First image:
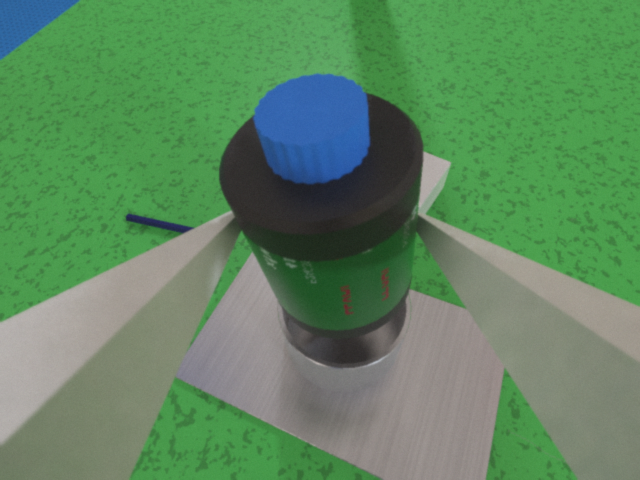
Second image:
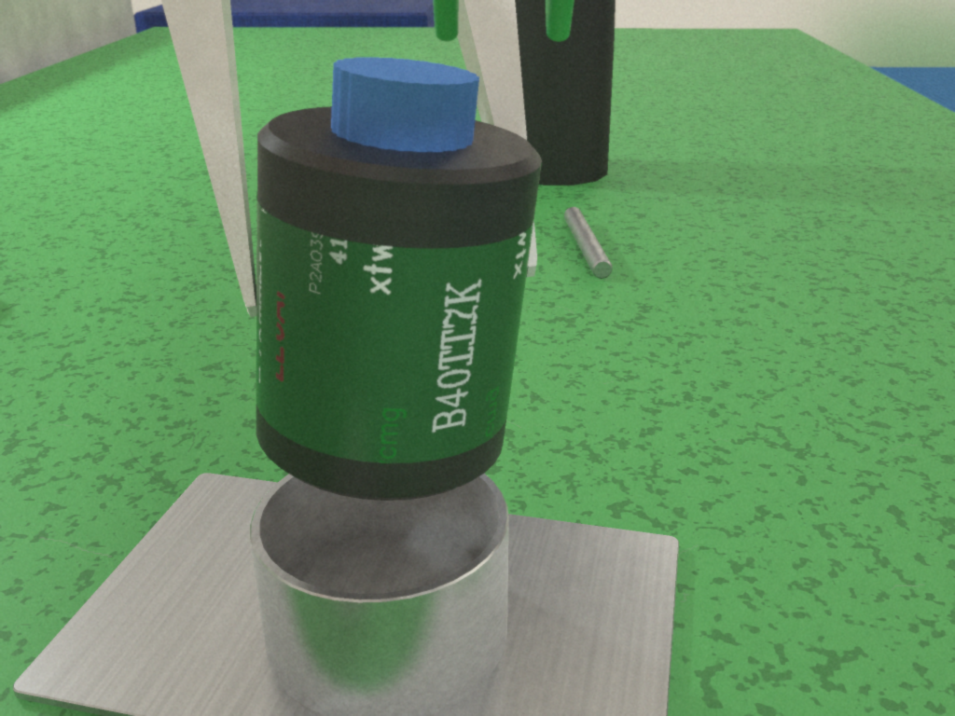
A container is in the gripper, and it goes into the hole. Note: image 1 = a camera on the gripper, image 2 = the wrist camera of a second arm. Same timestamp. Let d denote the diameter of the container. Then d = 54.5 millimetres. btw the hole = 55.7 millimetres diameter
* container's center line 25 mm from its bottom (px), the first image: (335, 240)

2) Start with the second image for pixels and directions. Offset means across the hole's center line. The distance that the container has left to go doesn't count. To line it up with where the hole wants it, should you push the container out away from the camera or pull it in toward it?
Push out
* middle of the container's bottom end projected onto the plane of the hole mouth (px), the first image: (341, 300)
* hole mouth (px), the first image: (343, 302)
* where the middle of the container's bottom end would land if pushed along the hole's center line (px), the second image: (385, 515)
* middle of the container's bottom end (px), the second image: (381, 435)
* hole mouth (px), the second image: (380, 513)

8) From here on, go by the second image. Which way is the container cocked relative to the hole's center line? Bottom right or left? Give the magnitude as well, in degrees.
6.4 degrees left

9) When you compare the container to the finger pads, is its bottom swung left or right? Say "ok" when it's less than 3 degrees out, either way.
left
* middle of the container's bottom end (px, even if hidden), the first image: (341, 276)
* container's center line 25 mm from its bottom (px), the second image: (388, 333)

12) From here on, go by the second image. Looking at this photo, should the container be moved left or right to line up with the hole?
It should be moved left.
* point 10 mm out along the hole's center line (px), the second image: (378, 478)

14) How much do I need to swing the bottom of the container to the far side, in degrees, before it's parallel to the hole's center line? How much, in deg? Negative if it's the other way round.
0.4
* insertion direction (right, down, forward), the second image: [0.00, 0.89, 0.45]

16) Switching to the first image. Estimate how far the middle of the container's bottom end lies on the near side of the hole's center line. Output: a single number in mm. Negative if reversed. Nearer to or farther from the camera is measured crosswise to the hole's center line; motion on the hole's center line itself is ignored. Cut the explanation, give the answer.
-0.7

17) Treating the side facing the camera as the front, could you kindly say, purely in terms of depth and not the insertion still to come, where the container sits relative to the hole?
Behind it

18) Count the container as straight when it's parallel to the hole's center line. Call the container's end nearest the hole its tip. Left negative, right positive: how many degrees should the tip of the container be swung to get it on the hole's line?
-6.4°

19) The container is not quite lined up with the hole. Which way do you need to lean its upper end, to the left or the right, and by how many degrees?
To the right, 6.4°
